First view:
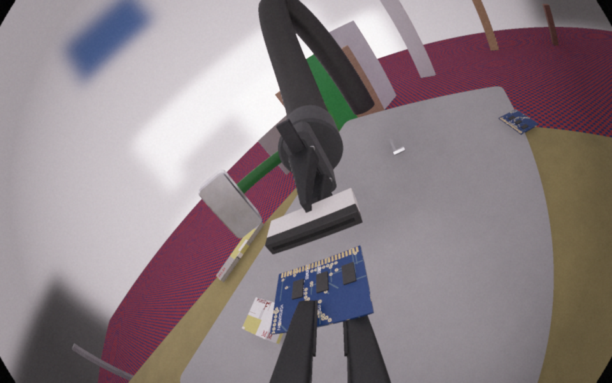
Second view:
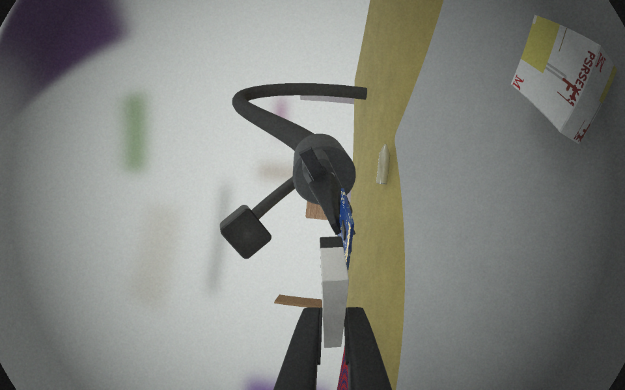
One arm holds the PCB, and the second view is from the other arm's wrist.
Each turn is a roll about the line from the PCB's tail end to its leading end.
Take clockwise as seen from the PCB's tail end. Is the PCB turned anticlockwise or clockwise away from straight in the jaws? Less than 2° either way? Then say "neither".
anticlockwise
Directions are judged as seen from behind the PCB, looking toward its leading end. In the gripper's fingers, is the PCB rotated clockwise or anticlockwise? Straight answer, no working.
anticlockwise
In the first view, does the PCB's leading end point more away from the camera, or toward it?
away
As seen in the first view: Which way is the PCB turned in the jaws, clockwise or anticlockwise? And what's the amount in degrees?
26° anticlockwise
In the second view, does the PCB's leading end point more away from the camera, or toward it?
toward
